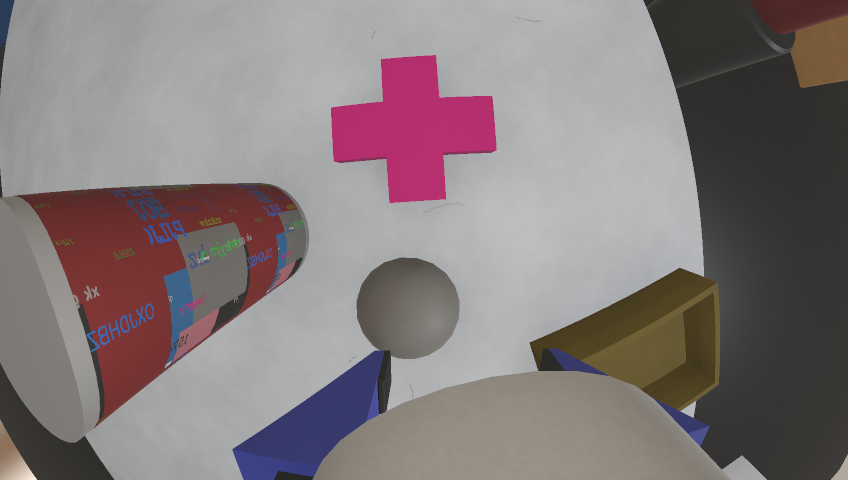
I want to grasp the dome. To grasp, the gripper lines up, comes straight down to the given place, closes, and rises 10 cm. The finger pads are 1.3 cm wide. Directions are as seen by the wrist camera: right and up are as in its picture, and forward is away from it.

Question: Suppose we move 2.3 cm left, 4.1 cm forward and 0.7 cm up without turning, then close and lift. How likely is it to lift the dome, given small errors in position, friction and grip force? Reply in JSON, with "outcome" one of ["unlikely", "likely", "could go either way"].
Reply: {"outcome": "unlikely"}

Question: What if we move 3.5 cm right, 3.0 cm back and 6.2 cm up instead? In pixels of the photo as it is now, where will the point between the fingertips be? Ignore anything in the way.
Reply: (612, 170)
